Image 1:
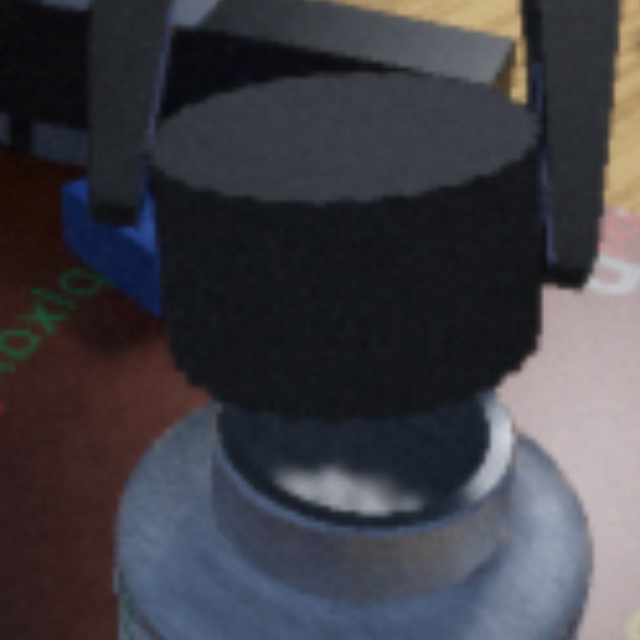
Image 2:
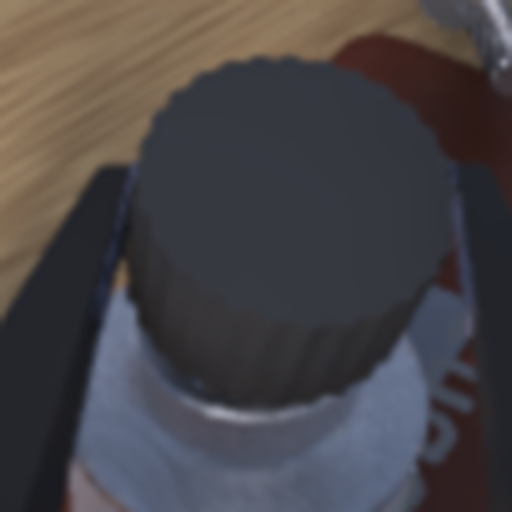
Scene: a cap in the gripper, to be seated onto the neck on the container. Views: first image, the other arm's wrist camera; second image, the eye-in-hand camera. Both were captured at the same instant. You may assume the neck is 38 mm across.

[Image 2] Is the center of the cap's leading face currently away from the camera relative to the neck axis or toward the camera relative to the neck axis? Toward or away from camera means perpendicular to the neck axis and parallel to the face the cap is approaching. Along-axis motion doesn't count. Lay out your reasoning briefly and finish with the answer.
Image 2: lower end at (269, 274), neck at (251, 321)
Image 1: lower end at (355, 331), neck at (365, 424)
Let g be the gap along the axis, d the offset away from image 2's camera, and s the offset to the right in image 2
s ≈ 2.1 mm
In image 2 it looks 7.4 mm out along the axis: 0.64 g + 0.76 d - 0.01 s = 7.4
In image 1 it looks 10.9 mm out along the axis: 0.76 g - 0.65 d - 0.03 s = 10.9
Solving: g = 13.2 mm, d = -1.4 mm
=> Toward
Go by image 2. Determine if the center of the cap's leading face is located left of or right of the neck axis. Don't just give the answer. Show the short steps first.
Lower end at (269, 274), neck at (251, 321)
Gap along the axis ≈ 13.3 mm
Pushed straight on, it lands at (264, 329)
Its miss has a component of 13.4 px right
Scale that way ≈ 6.29 px/mm
Offset = 13.4 / 6.29 = 2.1 mm
=> Right
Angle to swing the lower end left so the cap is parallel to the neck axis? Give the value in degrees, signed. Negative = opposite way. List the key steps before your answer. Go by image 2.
Lower end at (269, 274)
20 mm back along its center line: (293, 202)
If it were straight, that would be at (278, 178)
The difference has a component of 16.5 px right
At about 7.21 px/mm, that's 16.5 / 7.21 = 2.3 mm
Its tail end leans asin(2.3 / 20) = 7° that way, so its lower end points left
=> -7
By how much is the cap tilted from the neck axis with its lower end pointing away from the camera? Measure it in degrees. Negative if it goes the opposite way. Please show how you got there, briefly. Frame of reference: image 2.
If it were straight, the cap would be seen about 42° from end-on
It's seen about 31° from end-on
Its tail end leans 42 - 31 = 11° toward the camera, so its lower end points away from the camera
=> 11
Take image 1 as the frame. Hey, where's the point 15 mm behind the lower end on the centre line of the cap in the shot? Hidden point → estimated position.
(348, 214)
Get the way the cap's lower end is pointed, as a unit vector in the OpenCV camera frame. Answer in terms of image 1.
[0.08, 0.84, 0.54]
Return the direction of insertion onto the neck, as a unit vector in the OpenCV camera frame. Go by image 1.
[-0.02, 0.71, 0.71]
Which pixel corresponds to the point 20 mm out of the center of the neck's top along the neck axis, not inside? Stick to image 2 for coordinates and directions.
(258, 234)
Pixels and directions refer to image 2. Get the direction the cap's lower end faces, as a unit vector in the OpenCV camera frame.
[-0.22, 0.59, 0.78]
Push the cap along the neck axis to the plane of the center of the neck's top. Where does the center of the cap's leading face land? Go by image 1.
(348, 416)
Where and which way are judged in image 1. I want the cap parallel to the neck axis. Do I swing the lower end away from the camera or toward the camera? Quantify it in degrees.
Away, 11°
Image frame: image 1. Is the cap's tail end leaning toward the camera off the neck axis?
No
